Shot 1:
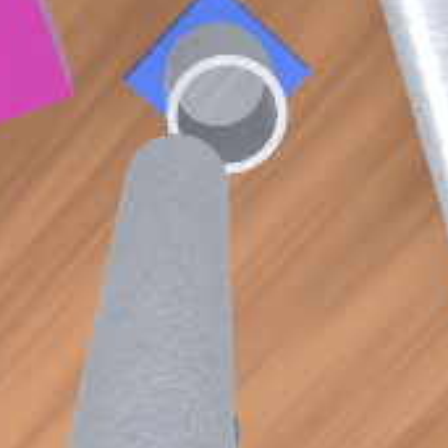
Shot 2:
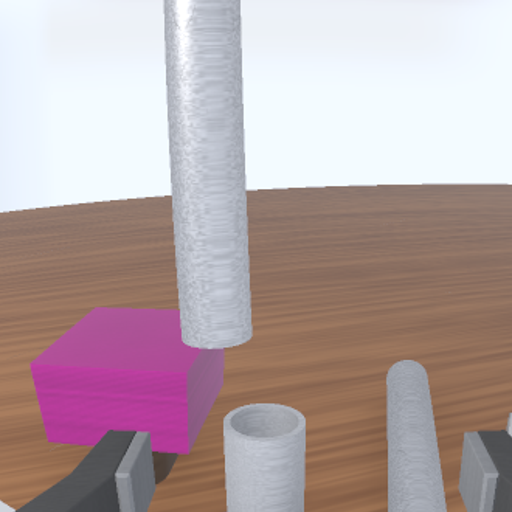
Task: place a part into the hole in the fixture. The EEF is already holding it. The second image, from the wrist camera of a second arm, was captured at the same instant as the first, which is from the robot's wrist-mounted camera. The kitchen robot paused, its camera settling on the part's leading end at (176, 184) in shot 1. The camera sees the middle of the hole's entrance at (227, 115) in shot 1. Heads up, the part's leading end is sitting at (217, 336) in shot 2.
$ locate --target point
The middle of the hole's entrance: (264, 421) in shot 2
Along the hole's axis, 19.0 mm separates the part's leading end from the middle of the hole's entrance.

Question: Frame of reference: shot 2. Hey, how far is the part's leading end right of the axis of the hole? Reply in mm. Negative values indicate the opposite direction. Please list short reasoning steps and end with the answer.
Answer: Tip at (217, 336), hole at (264, 421)
Gap along the axis ≈ 19.0 mm
Pushed straight in, it lands at (220, 423)
Its miss has a component of 44.4 px left
Scale that way ≈ 4.83 px/mm
Offset = 44.4 / 4.83 = 9.2 mm
=> -9.2
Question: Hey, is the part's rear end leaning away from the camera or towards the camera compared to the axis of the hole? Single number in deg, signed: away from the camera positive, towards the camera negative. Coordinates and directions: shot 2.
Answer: +2
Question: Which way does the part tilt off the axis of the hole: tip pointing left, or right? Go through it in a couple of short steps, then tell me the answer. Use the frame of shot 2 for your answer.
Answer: Tip at (217, 336)
50 mm back along its center line: (204, 75)
If it were straight, that would be at (213, 74)
The difference has a component of 9.7 px left
At about 5.58 px/mm, that's 9.7 / 5.58 = 1.7 mm
Its rear end leans asin(1.7 / 50) = 2° that way, so its tip points right
=> Right
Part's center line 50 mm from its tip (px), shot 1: (165, 303)
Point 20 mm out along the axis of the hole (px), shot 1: (234, 148)
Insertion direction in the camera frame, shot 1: [0.00, -0.35, 0.94]
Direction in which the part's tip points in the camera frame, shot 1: [0.05, -0.34, 0.94]
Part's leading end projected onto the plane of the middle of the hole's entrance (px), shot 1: (173, 150)
